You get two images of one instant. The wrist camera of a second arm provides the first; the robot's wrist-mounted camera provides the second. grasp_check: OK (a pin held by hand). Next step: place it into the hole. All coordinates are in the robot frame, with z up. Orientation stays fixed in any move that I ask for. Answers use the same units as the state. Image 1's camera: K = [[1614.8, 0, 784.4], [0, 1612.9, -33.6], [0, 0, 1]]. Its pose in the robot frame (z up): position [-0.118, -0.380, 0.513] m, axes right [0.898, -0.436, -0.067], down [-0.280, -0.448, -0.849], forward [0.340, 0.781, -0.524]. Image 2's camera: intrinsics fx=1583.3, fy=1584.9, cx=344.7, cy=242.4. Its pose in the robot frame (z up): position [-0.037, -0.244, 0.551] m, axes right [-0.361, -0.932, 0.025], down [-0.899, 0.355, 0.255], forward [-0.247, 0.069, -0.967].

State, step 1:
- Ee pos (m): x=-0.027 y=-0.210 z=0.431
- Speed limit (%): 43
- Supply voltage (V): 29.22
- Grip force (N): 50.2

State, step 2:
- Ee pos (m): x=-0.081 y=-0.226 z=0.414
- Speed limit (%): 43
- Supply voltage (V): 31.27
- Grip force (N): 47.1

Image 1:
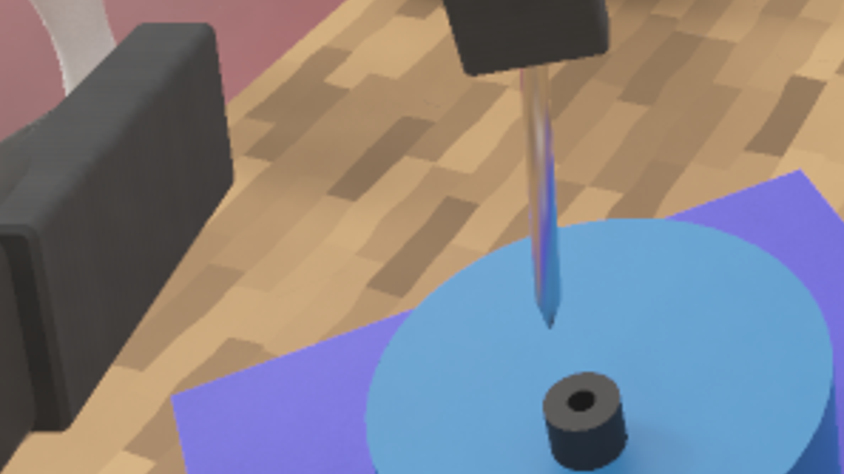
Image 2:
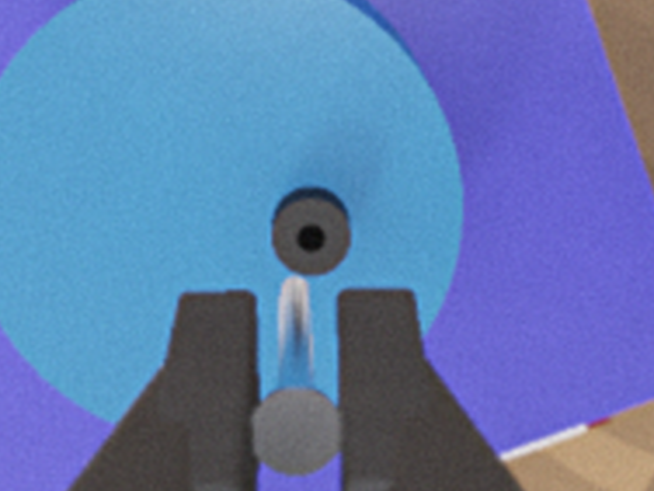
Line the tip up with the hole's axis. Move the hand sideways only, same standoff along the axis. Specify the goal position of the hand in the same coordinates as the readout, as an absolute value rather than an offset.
x=-0.079 y=-0.229 z=0.414
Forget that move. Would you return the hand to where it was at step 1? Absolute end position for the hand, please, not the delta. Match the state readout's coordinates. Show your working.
Now at x=-0.081 y=-0.226 z=0.414
Move by x=0.054 y=0.016 z=0.017
x: -0.081 + 0.054 = -0.027
y: -0.226 + 0.016 = -0.210
z: 0.414 + 0.017 = 0.431
=> x=-0.027 y=-0.210 z=0.431
